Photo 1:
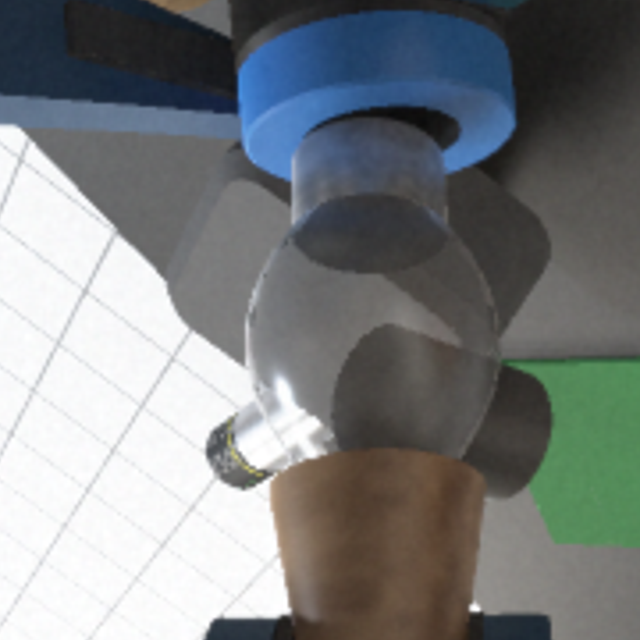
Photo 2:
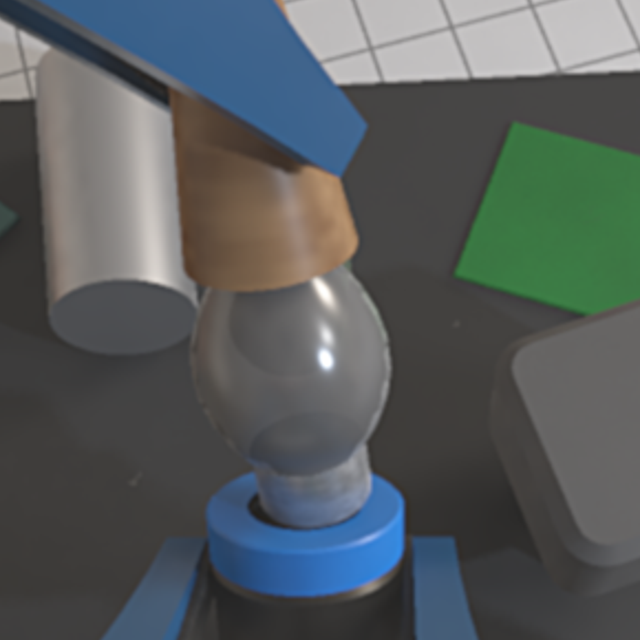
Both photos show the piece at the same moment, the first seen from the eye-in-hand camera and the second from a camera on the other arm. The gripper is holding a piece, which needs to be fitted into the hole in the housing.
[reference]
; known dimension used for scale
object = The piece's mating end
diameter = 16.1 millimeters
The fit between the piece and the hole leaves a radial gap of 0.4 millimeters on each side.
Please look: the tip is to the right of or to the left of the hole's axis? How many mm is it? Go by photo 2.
1.7 mm right
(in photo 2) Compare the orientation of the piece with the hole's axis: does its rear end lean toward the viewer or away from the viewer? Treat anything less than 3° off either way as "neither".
Toward
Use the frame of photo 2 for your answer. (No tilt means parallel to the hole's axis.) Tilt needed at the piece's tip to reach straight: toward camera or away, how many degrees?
Toward, 10°
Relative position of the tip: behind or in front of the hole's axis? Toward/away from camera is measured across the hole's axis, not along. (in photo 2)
In front
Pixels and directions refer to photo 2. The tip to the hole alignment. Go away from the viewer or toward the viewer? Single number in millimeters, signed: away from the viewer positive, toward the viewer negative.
0.8
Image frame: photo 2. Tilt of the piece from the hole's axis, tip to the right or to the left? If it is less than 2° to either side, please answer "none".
Right
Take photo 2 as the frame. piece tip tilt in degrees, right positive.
7
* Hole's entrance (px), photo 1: (381, 138)
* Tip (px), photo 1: (368, 159)
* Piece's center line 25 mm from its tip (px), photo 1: (374, 376)
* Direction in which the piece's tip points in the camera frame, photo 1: [-0.05, -0.95, 0.29]
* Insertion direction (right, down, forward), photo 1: [-0.12, -0.99, 0.09]
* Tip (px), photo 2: (316, 494)
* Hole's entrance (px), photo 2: (305, 503)
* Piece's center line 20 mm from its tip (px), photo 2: (293, 374)
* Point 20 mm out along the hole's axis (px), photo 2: (299, 372)
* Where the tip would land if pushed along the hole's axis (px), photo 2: (317, 505)
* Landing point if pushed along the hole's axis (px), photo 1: (366, 143)
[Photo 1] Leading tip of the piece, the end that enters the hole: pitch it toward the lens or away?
Toward the lens
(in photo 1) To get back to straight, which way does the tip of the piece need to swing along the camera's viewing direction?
Toward the camera
